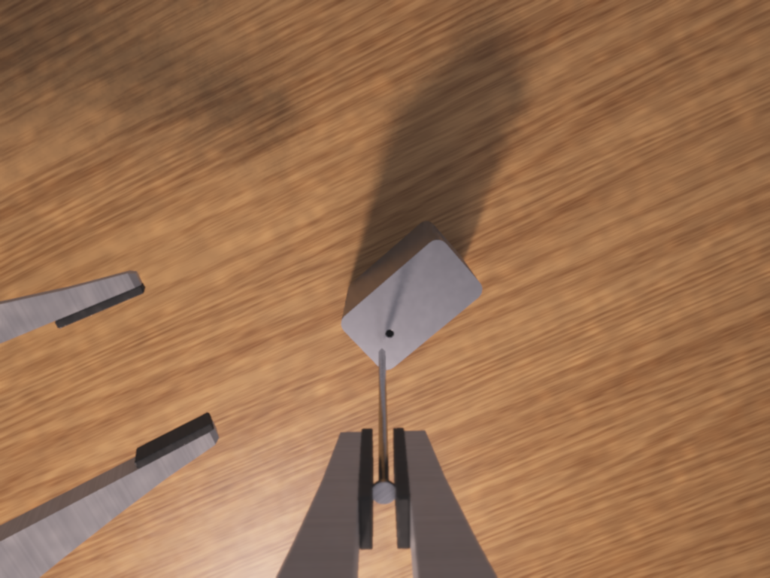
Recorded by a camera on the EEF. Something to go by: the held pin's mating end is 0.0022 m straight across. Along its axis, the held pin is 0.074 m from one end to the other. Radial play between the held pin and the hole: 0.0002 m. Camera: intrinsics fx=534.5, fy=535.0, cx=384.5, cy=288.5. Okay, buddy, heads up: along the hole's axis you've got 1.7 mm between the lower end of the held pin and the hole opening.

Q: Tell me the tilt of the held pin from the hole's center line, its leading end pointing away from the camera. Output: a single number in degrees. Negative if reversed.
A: 1
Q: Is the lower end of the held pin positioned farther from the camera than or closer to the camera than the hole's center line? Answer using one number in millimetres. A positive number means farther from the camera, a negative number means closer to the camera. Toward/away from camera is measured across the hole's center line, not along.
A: 4.4
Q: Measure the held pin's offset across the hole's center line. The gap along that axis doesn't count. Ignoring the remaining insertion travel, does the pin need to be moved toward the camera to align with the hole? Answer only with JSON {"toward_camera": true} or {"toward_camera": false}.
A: {"toward_camera": true}
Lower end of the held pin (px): (381,348)
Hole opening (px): (389,333)
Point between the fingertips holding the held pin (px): (383,449)
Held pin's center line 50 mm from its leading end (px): (383,428)
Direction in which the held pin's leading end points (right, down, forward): [-0.01, -0.26, 0.96]
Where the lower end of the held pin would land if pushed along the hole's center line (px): (381,346)
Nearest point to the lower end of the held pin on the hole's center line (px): (389,335)
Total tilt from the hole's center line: 1°
